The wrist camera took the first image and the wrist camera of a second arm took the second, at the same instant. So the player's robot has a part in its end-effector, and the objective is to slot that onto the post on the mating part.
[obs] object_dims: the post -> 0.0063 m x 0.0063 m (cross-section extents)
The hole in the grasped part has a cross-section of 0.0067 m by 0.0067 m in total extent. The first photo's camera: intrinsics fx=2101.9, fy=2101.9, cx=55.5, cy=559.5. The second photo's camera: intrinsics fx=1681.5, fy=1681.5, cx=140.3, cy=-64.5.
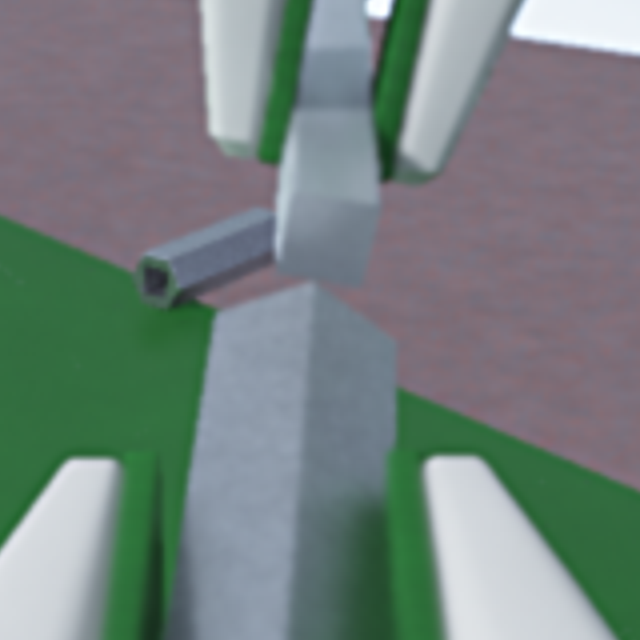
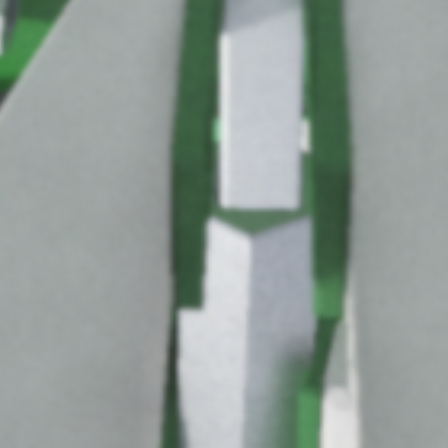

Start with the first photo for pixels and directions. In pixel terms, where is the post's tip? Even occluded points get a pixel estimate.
(327, 240)
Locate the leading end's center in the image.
(297, 370)
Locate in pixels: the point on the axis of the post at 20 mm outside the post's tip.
(327, 363)
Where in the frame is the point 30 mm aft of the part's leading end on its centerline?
(275, 622)
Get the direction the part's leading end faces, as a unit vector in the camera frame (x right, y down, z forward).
[0.14, -0.56, 0.82]
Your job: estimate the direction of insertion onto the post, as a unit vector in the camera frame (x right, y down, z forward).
[0.11, -0.51, 0.85]
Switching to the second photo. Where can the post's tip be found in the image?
(260, 182)
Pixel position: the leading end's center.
(253, 180)
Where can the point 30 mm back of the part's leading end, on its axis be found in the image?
(244, 397)
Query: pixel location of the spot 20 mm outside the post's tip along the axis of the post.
(257, 352)
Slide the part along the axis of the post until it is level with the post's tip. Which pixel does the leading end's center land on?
(254, 125)
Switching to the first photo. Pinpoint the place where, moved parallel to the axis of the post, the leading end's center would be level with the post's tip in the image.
(298, 332)
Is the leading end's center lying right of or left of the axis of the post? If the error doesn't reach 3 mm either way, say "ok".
ok
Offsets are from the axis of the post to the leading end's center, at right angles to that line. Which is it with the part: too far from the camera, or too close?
Too far from the camera, 7.1 mm.
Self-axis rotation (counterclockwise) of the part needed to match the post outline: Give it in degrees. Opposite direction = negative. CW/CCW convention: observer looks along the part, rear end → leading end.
-1.6
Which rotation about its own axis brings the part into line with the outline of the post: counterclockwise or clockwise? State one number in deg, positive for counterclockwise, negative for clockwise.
-1.6
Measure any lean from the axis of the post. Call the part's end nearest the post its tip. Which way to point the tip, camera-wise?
Away from the camera.
